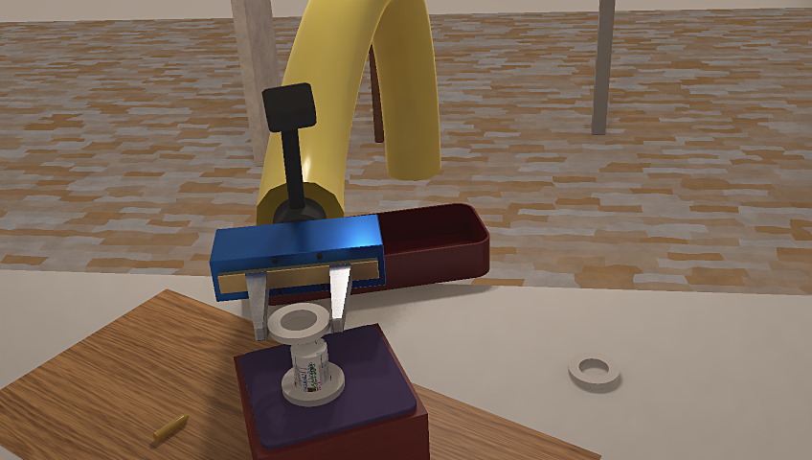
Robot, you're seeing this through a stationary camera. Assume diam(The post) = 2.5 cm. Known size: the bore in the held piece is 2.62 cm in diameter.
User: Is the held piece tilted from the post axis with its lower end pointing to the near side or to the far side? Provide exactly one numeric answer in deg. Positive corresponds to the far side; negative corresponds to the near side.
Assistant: 0.0
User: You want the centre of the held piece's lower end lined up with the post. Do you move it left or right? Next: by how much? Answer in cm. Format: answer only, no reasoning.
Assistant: 0.44 cm right
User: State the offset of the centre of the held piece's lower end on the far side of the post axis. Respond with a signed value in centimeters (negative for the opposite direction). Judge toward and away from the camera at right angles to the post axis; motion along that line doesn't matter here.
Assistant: 2.15
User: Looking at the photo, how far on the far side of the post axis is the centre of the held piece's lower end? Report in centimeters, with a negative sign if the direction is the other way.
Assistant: 2.15
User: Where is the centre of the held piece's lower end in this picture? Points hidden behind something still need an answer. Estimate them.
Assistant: (299, 326)
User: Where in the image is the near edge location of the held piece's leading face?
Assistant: (301, 344)
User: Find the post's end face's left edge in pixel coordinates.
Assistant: (290, 349)
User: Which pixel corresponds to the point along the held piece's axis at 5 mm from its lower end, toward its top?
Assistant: (298, 320)
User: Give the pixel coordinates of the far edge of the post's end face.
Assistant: (307, 336)
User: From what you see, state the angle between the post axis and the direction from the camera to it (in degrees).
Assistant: 54.4
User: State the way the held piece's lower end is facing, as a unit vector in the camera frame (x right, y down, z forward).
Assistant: [0.05, 0.89, 0.46]
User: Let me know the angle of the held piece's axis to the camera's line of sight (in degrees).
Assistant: 55.9
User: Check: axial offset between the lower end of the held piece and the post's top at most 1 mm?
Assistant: no
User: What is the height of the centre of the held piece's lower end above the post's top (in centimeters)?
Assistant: 0.32
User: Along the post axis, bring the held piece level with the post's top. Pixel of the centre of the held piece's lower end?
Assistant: (300, 330)
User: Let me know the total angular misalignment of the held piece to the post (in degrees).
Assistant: 0.0
